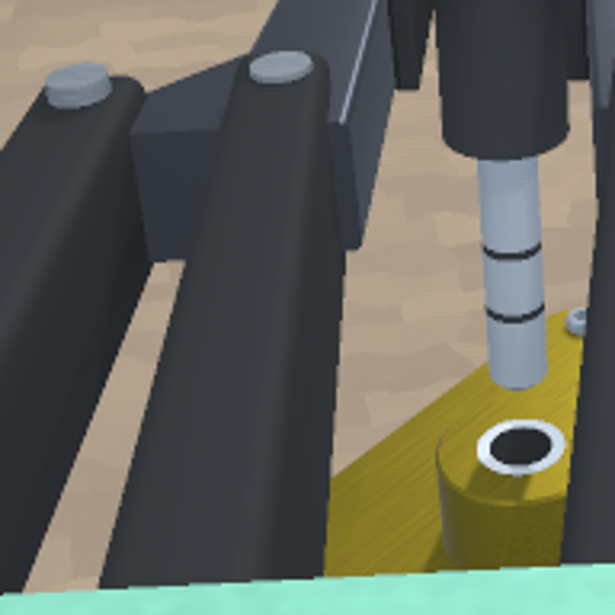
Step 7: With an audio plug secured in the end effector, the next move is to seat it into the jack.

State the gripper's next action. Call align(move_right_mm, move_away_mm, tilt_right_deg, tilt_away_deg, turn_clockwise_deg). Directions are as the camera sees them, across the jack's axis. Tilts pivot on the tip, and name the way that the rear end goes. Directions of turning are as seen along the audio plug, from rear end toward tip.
align(-0.4, -3.9, -1, 0, 0)
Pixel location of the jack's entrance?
[520, 446]
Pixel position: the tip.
[518, 378]
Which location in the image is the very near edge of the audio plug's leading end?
[519, 390]
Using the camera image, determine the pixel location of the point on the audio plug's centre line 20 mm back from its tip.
[510, 216]
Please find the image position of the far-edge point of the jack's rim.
[519, 427]
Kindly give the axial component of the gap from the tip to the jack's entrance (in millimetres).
5.9
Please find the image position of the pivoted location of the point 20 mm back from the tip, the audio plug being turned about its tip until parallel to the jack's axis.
[505, 217]
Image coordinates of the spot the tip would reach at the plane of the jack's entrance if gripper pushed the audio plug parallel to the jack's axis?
[522, 424]
